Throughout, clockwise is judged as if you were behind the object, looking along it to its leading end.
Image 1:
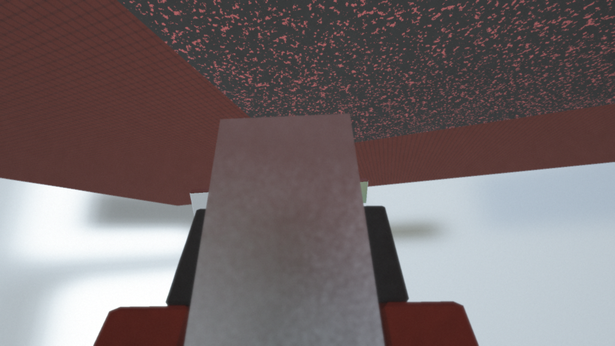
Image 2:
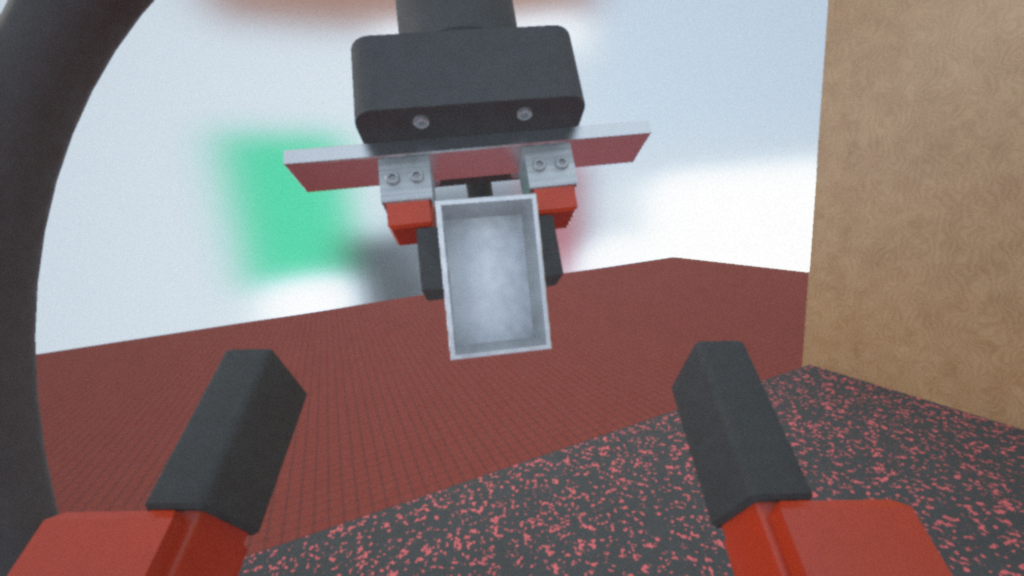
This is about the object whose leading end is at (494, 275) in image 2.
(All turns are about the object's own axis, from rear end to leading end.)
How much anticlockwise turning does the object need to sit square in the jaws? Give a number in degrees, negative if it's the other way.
-1

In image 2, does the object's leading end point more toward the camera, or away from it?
Toward

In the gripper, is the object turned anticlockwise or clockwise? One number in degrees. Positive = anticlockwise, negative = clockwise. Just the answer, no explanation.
1
